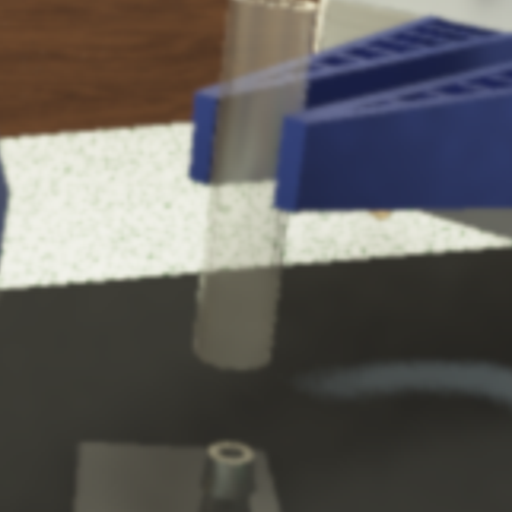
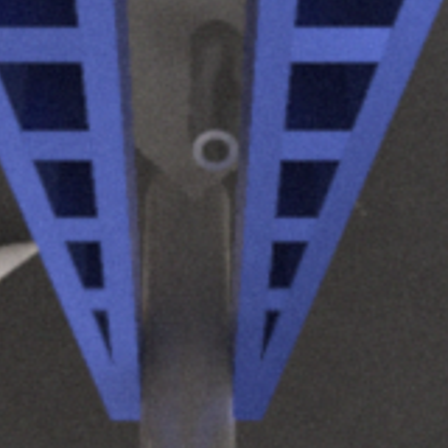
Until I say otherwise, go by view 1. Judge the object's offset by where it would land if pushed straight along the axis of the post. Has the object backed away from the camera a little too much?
Yes
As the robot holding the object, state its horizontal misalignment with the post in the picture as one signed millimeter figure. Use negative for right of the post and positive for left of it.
+1.6 mm
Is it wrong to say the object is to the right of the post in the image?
Yes
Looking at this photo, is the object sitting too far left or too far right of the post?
It's sitting too far left.
